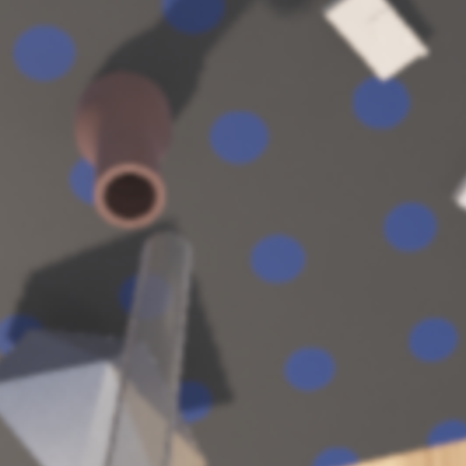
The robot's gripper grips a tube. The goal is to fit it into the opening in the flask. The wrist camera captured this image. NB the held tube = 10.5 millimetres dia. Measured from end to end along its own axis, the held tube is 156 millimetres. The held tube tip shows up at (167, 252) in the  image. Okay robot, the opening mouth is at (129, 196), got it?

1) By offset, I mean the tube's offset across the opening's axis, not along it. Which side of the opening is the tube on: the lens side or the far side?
the far side
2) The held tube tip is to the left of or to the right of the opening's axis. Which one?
right
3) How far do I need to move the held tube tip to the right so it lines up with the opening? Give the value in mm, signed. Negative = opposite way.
-6.7
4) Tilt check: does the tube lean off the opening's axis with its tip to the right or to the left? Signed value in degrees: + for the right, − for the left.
7
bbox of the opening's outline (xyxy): [102, 171, 157, 220]
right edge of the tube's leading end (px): (191, 251)
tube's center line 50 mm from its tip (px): (151, 367)
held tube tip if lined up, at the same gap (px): (130, 207)
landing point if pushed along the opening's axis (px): (165, 240)
